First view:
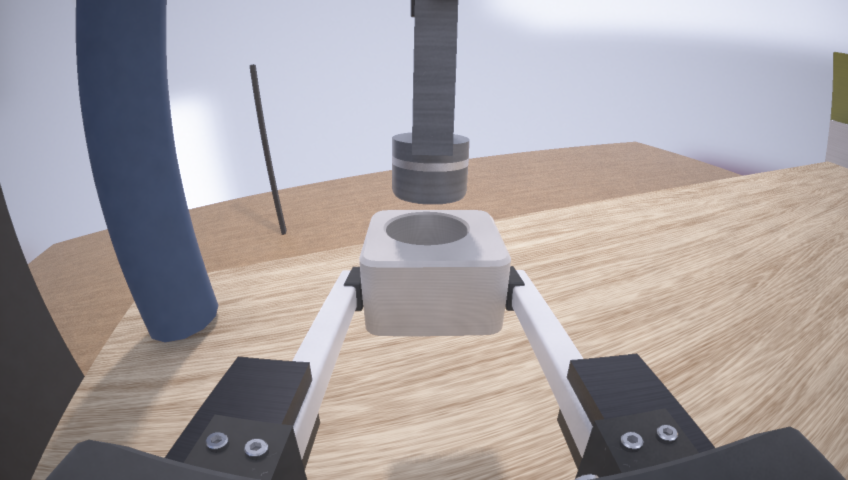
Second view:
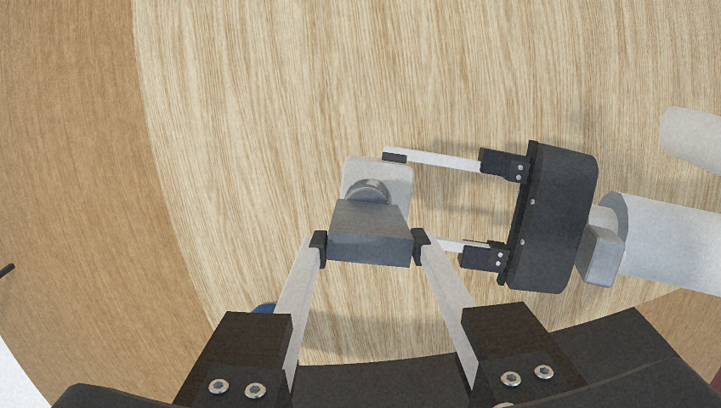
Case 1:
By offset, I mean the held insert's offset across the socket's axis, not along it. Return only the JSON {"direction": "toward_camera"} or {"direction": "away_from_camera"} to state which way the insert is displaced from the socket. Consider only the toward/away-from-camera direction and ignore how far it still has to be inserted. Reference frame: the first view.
{"direction": "away_from_camera"}

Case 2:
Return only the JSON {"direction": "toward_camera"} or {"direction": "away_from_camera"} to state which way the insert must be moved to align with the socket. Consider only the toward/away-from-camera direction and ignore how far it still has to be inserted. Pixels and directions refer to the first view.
{"direction": "toward_camera"}

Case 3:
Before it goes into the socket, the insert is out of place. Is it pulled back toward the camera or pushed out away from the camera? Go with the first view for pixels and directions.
Pushed out

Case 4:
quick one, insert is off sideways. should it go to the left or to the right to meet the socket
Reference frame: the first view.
to the left
